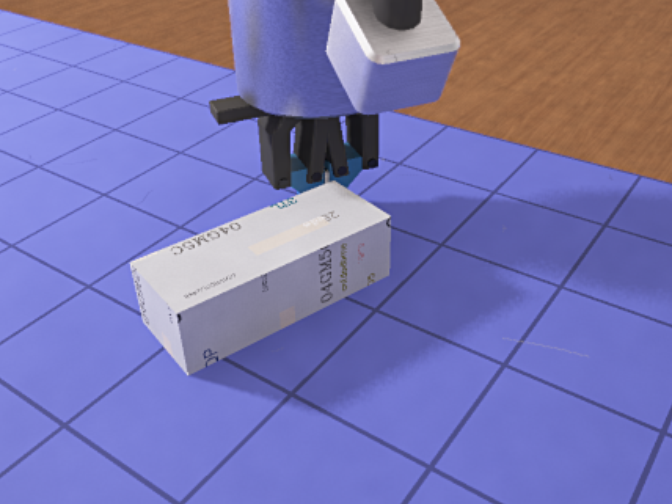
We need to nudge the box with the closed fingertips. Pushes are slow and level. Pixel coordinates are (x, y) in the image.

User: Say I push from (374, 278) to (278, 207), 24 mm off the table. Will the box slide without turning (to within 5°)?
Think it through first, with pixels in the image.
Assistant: In the image, it goes mostly left.
The center of mass is at (267, 268). Projected to the push's height, it's at (266, 249).
The push's line passes above the center of mass.
Pushing left, above the center of mass, turns it counterclockwise.
Answer: No.
